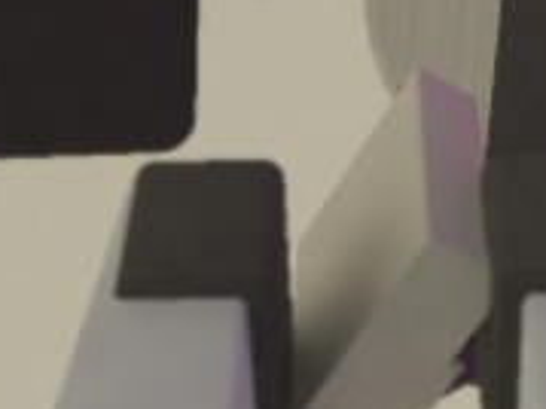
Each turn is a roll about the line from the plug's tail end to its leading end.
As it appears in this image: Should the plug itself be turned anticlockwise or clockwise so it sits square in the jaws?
Anticlockwise
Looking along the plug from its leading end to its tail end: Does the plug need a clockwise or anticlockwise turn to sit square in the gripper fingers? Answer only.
Clockwise
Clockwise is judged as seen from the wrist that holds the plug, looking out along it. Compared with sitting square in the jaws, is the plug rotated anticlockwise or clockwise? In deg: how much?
Clockwise, 32°
